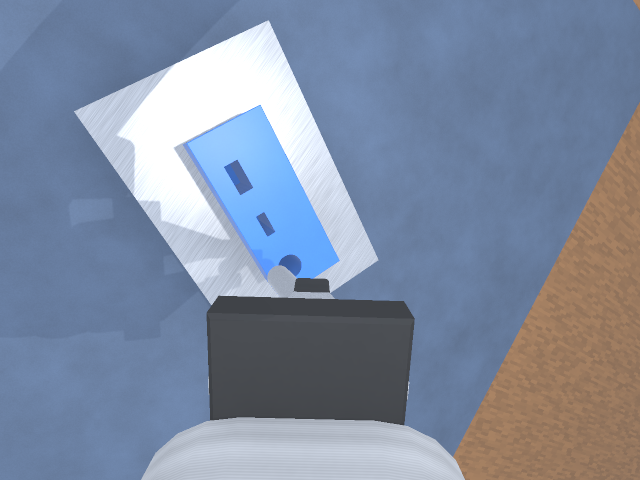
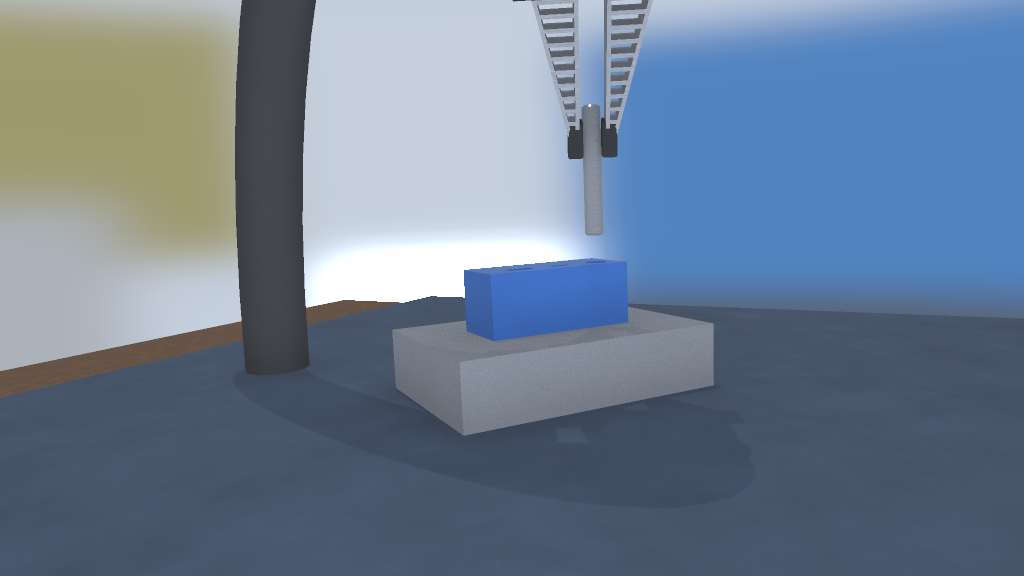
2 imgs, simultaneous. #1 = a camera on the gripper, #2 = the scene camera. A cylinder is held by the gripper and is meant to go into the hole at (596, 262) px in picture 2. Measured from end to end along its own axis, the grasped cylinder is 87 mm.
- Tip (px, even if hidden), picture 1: (277,275)
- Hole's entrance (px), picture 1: (290,266)
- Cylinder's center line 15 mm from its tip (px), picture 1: (285,284)
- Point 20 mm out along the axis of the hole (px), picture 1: (300,276)
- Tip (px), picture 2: (594,235)
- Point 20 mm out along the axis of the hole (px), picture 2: (595,233)
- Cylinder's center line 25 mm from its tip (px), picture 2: (593,198)
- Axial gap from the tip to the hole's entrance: 20 mm
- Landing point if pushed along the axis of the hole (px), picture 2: (595,263)
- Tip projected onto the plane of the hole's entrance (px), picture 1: (268,265)
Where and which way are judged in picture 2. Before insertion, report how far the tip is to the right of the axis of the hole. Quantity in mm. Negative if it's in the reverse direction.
-1
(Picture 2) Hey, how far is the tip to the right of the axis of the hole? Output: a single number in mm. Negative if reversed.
-1
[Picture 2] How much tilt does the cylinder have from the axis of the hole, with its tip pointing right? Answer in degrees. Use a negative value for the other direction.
0
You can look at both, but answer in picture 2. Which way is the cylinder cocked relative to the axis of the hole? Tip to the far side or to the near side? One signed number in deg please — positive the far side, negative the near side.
0
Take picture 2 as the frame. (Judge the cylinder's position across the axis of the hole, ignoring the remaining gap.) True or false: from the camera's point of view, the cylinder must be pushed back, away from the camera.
True
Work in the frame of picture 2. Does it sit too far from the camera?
No.
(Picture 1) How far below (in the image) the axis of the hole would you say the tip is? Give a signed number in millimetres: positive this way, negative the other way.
-2
